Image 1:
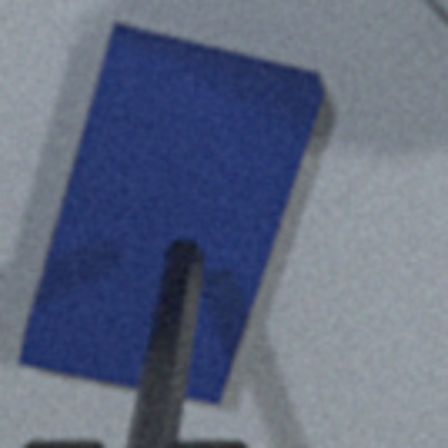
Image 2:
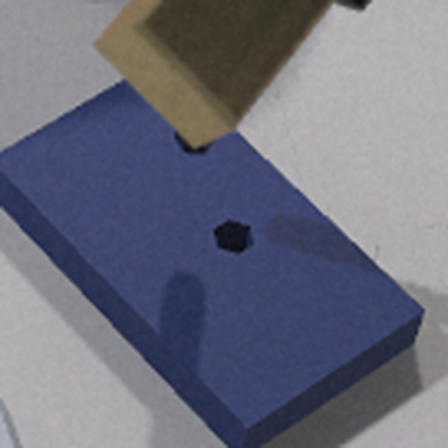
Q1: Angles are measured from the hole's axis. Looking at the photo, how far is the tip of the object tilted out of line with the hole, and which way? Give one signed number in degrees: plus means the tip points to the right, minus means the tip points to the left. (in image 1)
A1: 5.2°

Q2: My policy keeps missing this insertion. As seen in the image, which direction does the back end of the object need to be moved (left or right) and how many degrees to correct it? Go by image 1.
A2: Right, 5.2 degrees

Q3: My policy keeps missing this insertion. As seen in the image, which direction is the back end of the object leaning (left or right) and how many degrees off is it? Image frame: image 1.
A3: Left, 5.2 degrees

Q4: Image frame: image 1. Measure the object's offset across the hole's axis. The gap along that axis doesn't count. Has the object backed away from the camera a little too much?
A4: No

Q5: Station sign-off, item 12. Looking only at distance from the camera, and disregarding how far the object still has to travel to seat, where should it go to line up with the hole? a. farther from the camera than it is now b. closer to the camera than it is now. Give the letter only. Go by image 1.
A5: a

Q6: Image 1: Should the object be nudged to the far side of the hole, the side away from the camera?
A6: Yes

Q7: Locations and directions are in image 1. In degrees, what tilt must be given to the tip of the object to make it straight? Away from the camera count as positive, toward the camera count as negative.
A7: -5.1°

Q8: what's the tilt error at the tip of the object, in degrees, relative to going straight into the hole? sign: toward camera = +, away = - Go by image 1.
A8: -5.1°

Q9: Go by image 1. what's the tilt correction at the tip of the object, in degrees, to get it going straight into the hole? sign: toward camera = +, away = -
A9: +5.1°

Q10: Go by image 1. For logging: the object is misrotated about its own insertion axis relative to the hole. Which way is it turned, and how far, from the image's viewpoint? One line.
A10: counterclockwise 16.8 degrees
